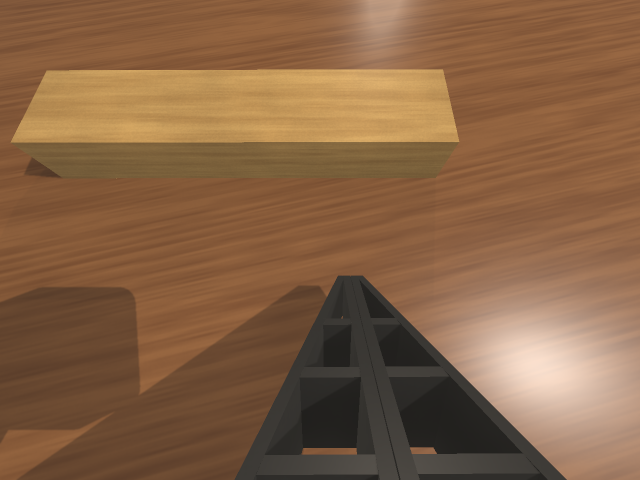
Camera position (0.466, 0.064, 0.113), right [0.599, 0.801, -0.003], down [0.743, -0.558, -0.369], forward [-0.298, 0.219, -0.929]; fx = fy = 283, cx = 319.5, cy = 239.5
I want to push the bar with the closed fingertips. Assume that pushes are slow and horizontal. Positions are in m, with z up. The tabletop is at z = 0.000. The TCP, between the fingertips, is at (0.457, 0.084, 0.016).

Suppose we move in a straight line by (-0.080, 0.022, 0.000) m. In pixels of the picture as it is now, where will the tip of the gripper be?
(274, 120)

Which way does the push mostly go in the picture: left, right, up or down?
up

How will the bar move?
It slides, and turns counterclockwise by about 10° (seen from above).
